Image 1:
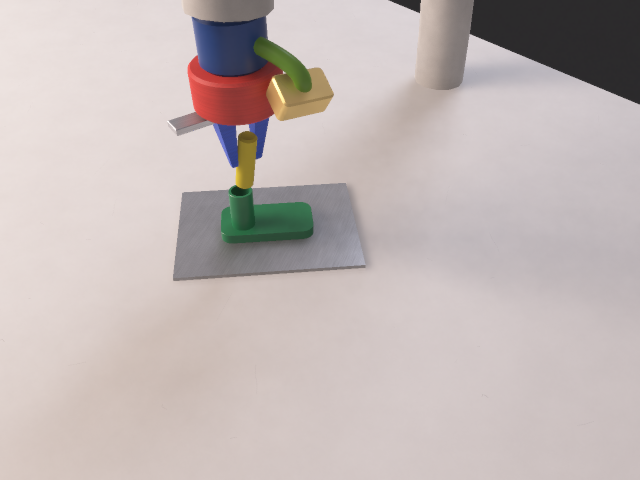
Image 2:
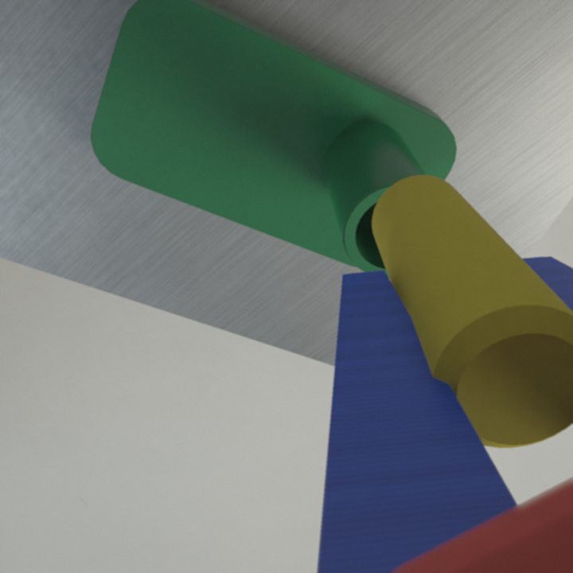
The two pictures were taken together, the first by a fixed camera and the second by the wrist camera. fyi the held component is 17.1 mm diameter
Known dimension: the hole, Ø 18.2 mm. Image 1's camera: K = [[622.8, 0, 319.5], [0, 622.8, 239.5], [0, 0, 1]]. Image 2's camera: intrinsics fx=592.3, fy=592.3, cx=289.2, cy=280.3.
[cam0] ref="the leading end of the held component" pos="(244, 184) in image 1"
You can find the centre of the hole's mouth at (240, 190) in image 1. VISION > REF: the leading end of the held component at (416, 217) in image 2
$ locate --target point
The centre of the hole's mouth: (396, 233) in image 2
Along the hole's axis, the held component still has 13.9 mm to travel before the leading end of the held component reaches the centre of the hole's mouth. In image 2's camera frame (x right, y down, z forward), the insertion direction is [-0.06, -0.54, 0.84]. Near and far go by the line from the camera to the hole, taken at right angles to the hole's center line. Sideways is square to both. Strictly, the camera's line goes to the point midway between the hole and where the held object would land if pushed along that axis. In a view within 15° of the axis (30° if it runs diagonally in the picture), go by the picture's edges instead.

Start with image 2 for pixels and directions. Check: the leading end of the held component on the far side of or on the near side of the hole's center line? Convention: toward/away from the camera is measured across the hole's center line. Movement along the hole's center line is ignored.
Near side
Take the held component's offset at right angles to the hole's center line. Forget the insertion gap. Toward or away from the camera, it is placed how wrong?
Too much toward the camera
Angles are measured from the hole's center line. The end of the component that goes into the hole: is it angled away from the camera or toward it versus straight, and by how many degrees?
Away from the camera, 10°
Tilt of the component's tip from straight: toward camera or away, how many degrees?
Away, 10°
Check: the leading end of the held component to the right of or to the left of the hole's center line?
Right
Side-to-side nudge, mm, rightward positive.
-4.8 mm
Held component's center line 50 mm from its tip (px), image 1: (247, 141)
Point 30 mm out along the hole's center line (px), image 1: (237, 164)
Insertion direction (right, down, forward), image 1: [0.00, 0.77, 0.64]
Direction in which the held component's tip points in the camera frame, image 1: [-0.14, 0.69, 0.71]
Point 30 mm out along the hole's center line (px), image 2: (432, 315)
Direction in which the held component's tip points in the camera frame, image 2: [0.01, -0.40, 0.92]
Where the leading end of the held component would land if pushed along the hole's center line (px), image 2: (400, 187)
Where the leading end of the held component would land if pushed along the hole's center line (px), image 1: (245, 196)
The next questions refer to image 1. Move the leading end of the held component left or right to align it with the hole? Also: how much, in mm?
Left, 4.3 mm
